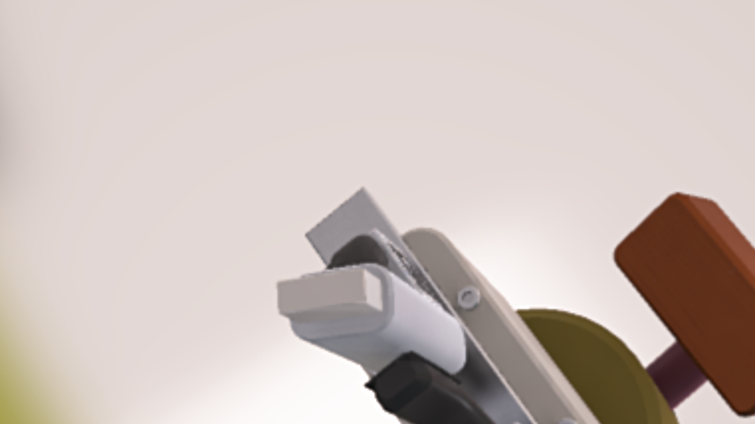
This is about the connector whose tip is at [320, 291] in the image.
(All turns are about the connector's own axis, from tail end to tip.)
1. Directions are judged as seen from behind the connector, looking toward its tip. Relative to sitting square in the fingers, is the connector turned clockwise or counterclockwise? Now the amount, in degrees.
Counterclockwise, 32 degrees
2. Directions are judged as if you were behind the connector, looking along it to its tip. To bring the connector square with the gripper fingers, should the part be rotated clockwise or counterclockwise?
Clockwise
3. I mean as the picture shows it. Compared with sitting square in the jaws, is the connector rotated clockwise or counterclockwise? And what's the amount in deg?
Clockwise, 32 degrees
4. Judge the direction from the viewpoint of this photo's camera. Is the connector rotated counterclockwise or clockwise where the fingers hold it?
Clockwise
